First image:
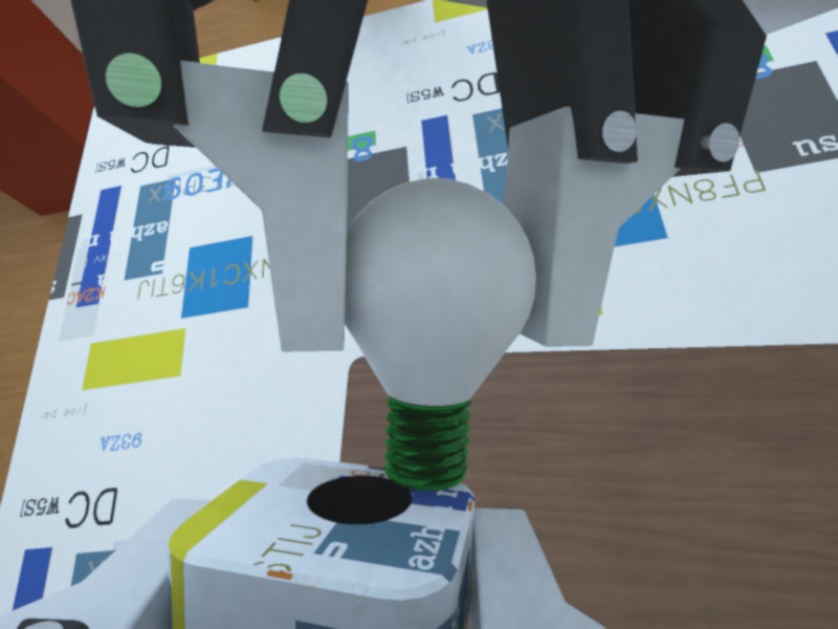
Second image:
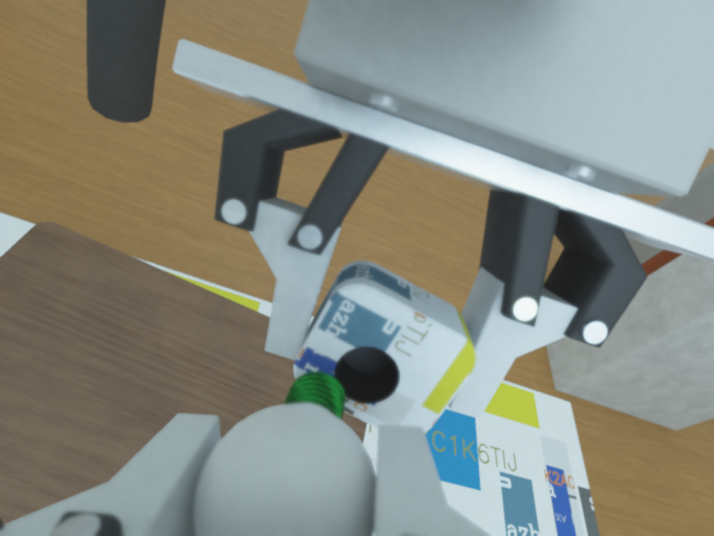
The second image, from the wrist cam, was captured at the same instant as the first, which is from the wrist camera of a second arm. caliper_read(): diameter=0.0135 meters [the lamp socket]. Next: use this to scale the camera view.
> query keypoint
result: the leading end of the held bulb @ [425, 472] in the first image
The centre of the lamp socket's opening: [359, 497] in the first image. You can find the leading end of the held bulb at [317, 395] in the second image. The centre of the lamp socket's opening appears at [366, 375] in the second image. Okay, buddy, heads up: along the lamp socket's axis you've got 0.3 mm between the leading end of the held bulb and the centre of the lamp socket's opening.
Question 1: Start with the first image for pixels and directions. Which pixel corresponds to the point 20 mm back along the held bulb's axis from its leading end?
[431, 335]
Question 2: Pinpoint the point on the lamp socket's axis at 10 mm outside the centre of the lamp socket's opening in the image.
[361, 422]
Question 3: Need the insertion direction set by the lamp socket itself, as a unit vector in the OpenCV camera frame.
[-0.03, 0.99, 0.12]
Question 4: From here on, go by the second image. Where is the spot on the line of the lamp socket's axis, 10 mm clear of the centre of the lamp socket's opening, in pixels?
[364, 405]
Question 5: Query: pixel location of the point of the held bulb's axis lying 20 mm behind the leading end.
[298, 462]
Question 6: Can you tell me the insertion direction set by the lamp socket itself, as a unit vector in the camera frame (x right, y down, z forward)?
[0.07, -0.31, 0.95]
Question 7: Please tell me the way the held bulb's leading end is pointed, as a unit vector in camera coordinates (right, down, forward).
[0.07, -0.28, 0.96]
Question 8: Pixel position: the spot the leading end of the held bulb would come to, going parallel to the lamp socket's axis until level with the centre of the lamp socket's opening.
[317, 394]
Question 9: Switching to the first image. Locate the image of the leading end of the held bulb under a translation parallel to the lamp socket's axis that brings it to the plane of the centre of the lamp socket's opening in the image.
[425, 474]
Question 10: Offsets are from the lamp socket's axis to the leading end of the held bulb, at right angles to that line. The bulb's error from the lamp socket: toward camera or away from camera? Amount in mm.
Away from camera, 7.1 mm.
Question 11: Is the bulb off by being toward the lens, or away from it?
Away from the lens, 7.1 mm.
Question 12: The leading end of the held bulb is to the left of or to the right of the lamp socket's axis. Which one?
right
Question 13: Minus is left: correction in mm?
-8.8 mm
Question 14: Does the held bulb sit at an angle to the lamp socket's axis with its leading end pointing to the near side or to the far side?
far side
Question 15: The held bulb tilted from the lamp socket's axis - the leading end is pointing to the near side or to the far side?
far side
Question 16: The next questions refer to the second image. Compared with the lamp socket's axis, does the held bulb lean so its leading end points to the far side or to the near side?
far side
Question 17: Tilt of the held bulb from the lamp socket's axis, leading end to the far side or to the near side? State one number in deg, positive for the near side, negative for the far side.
-2
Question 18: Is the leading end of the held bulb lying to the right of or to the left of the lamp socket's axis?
left
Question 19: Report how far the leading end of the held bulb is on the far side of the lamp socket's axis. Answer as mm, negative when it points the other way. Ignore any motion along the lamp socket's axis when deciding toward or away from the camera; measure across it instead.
6.5
